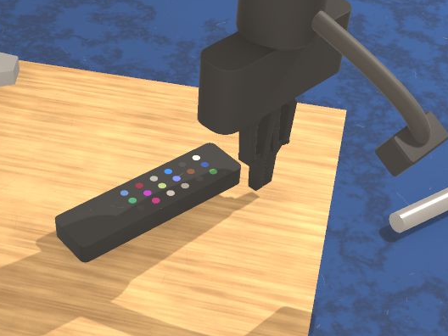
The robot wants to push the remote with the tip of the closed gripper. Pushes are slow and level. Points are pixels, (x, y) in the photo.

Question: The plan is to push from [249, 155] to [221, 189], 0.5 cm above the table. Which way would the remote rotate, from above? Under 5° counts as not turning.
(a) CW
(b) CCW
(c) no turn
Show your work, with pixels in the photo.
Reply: In the photo, it goes mostly down.
The center of mass is at [151, 199].
The push's line passes right of the center of mass.
Pushing down, right of the center of mass, turns it clockwise.
Answer: a
